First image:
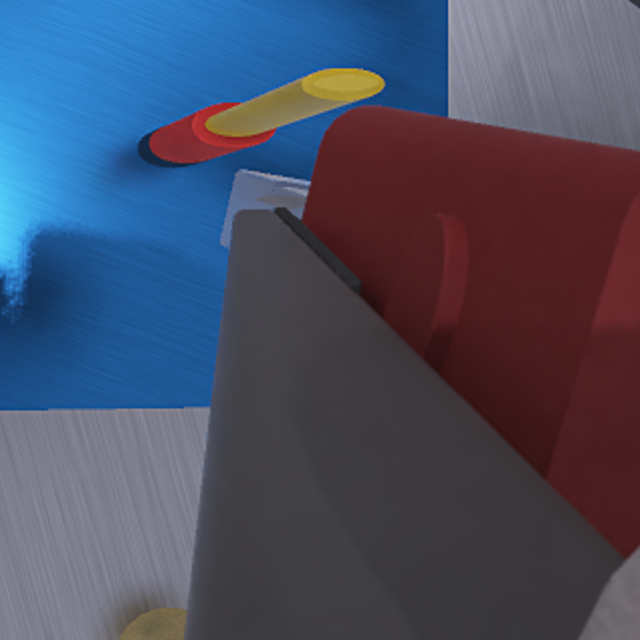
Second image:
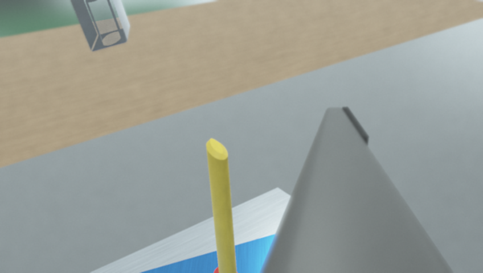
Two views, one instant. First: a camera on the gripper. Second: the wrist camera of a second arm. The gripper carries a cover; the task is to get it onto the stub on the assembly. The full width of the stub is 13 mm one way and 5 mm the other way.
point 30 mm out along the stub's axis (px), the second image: (207, 41)
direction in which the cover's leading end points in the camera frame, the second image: [0.22, 0.85, 0.49]
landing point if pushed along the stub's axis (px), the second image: (129, 133)
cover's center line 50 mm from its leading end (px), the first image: (525, 301)
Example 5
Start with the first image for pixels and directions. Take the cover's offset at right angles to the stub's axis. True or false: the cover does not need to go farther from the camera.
False
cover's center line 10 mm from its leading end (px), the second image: (98, 2)
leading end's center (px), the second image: (111, 38)
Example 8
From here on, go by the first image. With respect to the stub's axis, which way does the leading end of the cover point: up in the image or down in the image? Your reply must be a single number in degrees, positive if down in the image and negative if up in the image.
-9.9
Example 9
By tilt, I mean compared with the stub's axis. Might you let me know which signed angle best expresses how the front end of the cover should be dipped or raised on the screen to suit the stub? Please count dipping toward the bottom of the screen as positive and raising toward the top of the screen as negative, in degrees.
+9.9°
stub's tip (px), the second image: (216, 145)
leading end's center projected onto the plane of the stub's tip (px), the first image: (220, 226)
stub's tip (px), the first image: (346, 83)
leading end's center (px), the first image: (295, 218)
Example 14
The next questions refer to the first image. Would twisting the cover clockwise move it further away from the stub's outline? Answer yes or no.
Yes
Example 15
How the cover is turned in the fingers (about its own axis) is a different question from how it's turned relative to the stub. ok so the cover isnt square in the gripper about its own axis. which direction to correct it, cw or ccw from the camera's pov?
ccw
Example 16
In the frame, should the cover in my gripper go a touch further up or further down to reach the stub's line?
up
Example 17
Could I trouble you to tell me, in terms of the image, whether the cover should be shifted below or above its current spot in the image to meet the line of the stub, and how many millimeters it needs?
Above, 16.4 mm
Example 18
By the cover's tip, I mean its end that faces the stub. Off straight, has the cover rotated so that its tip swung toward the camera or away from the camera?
Away from the camera
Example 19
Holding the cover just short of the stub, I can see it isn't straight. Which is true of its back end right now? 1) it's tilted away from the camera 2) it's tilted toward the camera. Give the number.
2
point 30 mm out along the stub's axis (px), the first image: (449, 44)
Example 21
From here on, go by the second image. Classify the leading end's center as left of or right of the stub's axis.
left
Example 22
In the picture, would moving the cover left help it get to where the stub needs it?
No
